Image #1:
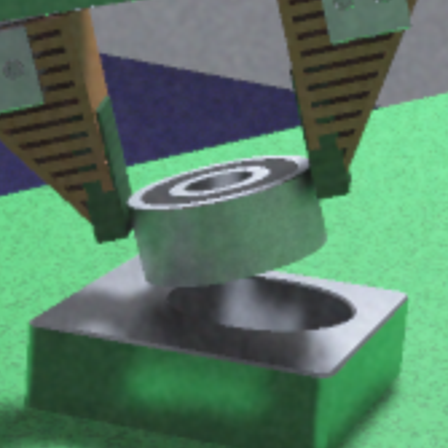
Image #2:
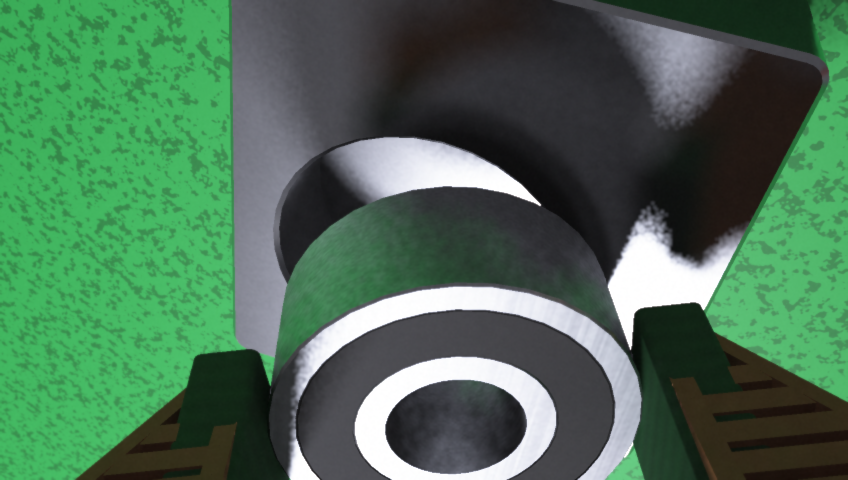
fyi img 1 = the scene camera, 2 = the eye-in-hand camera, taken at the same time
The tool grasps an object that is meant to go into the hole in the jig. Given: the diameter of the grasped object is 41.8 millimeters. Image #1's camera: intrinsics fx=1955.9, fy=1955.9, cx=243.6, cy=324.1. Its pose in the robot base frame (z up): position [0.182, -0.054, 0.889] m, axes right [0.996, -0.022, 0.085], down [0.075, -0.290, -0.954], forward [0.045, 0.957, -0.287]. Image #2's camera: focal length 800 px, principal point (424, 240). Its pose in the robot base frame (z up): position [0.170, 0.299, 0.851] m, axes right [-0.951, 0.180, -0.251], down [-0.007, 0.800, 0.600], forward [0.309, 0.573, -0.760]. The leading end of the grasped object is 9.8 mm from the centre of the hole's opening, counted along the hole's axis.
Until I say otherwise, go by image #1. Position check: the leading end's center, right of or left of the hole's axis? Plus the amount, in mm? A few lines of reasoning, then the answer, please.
Leading end at (235, 256), hole at (260, 301)
Gap along the axis ≈ 9.8 mm
Pushed straight in, it lands at (232, 299)
Its miss has a component of 28.3 px left
Scale that way ≈ 4.46 px/mm
Offset = 28.3 / 4.46 = 6.3 mm
Answer: 6.3 mm left
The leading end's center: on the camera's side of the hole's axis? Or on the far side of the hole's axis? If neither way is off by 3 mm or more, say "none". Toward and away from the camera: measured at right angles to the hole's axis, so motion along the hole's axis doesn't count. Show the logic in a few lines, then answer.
Image #1: leading end at (235, 256), hole at (260, 301)
Image #2: leading end at (445, 322), hole at (418, 270)
Let g be the gap along the axis, d the offset away from image #1's camera, and s the offset to the right in image #1
s ≈ -6.3 mm
In image #1 it looks 9.5 mm out along the axis: 0.96 g + 0.28 d = 9.5
In image #2 it looks 4.9 mm out along the axis: 0.68 g + 0.67 d + 0.31 s = 4.9
Solving: g = 9.8 mm, d = 0.3 mm
Answer: none
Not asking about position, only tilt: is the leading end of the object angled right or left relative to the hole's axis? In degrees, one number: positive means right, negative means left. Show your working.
Leading end at (235, 256)
10 mm back along its center line: (226, 213)
If it were straight, that would be at (239, 213)
The difference has a component of 13.3 px left
At about 4.51 px/mm, that's 13.3 / 4.51 = 2.9 mm
Its back end leans asin(2.9 / 10) = 17° that way, so its leading end points right
Answer: +17
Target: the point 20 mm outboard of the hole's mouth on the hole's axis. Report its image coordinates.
(268, 215)
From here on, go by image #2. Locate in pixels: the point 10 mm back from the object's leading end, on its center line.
(451, 379)
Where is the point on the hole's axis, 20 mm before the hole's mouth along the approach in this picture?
(375, 374)
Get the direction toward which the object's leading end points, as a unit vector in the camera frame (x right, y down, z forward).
[-0.04, -0.59, 0.80]
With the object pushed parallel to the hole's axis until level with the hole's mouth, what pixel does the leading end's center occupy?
(462, 274)
